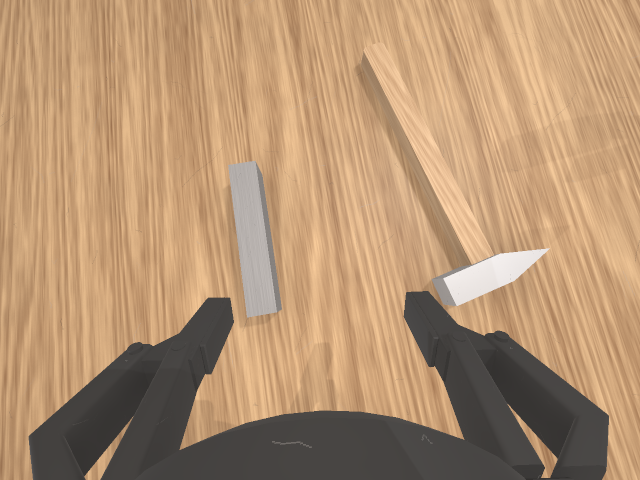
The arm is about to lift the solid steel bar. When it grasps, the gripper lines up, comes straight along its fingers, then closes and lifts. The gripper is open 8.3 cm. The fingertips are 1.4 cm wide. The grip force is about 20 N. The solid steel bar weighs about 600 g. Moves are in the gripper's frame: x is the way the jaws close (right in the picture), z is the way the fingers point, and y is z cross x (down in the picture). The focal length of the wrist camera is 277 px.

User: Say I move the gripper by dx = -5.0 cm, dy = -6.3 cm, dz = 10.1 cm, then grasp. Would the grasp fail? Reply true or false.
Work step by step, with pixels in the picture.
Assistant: Open fingertips: [191, 161] and [303, 158]
Their height above the table: 4.6 cm
Way in: clear.
Between the pads: nothing. They close 1.6 cm short of it.
Answer: true

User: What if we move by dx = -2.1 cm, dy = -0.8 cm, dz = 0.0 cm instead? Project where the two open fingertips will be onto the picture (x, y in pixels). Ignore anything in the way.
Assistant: [185, 297] and [361, 291]

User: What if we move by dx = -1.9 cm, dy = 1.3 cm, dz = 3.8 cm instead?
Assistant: [221, 293] and [353, 289]

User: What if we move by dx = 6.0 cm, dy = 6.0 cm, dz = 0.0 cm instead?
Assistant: [354, 397] and [502, 392]

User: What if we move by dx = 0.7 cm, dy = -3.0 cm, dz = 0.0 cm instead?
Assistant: [239, 252] and [426, 246]

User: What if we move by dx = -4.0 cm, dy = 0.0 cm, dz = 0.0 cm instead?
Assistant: [149, 312] and [322, 307]

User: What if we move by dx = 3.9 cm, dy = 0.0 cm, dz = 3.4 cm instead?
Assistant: [313, 274] and [451, 270]

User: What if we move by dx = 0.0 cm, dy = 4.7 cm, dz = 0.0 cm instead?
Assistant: [244, 384] and [397, 378]

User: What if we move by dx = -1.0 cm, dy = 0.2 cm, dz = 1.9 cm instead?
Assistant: [224, 293] and [376, 288]
